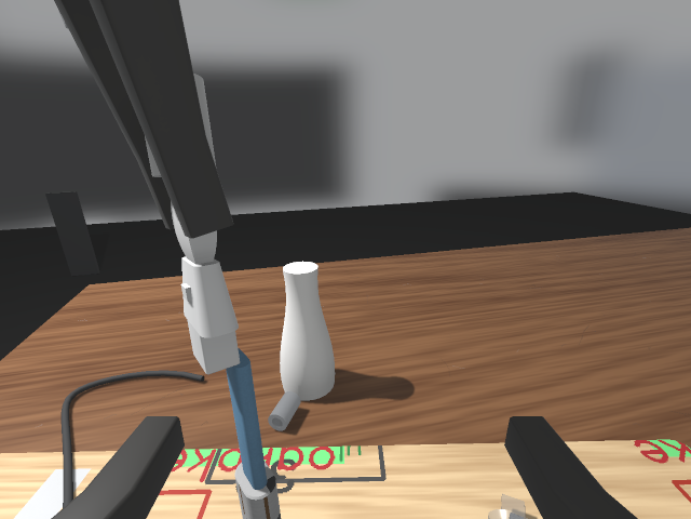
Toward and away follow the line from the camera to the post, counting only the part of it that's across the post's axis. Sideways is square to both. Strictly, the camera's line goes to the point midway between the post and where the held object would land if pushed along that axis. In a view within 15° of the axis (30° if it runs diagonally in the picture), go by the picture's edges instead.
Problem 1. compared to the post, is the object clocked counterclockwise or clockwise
clockwise
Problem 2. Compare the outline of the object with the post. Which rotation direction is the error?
Clockwise
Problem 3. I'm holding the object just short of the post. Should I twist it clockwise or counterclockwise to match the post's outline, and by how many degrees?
Counterclockwise, 3 degrees.
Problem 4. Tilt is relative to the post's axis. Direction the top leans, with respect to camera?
Away from the camera.
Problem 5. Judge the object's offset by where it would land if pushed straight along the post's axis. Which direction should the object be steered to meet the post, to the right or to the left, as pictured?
It should be steered to the right.
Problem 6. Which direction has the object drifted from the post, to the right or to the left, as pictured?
It has drifted to the left.
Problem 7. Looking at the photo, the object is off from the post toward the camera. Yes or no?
Yes
